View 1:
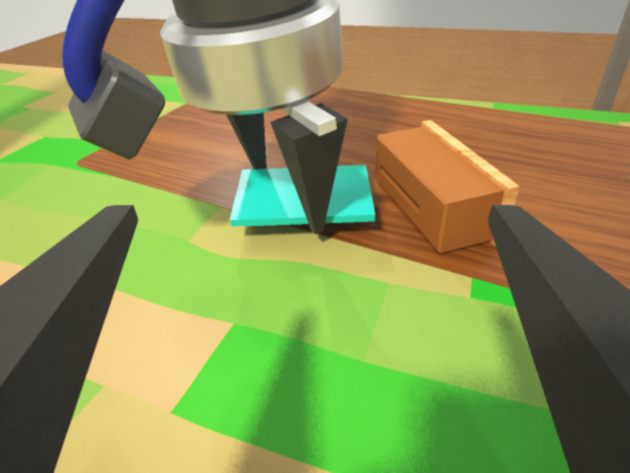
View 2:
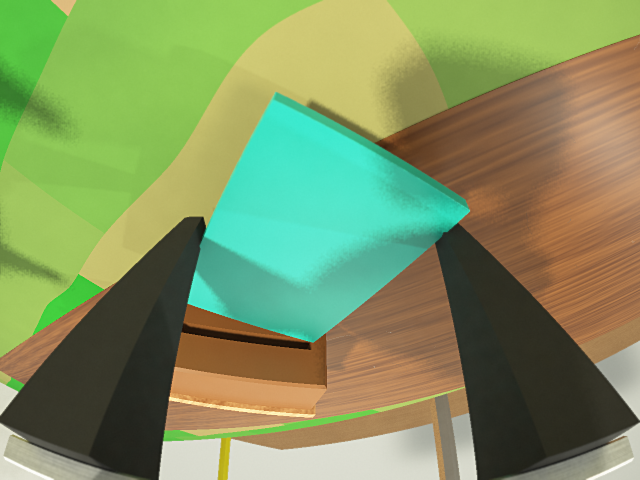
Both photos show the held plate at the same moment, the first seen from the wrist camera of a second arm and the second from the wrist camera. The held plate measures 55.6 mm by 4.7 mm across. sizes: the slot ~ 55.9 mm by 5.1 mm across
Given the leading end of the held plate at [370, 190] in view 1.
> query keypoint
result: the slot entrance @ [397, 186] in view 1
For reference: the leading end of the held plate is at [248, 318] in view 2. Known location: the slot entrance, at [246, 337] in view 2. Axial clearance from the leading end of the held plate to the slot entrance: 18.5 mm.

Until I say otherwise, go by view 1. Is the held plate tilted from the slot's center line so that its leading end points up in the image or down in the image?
Down
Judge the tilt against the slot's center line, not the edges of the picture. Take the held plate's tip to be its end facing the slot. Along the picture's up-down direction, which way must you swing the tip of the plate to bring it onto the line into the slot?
Upward
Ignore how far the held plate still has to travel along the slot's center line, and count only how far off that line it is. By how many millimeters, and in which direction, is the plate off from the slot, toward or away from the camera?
1 mm toward the camera
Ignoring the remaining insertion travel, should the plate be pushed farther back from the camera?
Yes.
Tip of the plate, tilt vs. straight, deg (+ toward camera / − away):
14°
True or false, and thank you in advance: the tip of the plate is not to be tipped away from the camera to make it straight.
False
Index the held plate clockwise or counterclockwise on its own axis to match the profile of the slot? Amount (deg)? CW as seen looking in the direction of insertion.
1° counterclockwise
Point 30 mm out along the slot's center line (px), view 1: [352, 196]
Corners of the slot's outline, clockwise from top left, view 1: [379, 163], [419, 206], [418, 214], [379, 169]
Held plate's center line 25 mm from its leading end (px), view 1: [329, 192]
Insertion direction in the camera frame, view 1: [0.95, -0.22, 0.21]
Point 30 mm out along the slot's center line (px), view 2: [251, 299]
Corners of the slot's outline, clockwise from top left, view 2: [182, 321], [311, 339], [311, 350], [180, 332]
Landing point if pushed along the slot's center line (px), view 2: [246, 340]
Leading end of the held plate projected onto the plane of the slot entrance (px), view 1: [397, 184]
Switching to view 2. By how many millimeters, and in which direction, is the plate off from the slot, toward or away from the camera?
1 mm toward the camera
